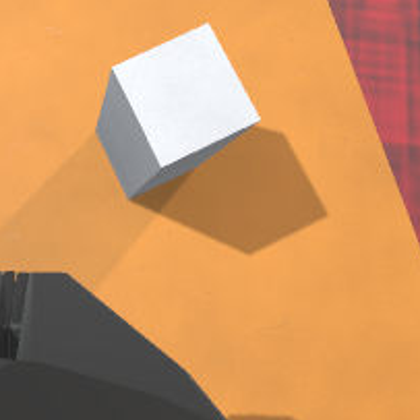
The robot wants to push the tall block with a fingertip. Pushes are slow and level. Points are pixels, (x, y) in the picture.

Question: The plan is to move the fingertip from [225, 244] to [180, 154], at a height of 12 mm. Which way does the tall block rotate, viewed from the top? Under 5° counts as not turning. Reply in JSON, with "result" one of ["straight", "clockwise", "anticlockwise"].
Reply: {"result": "anticlockwise"}
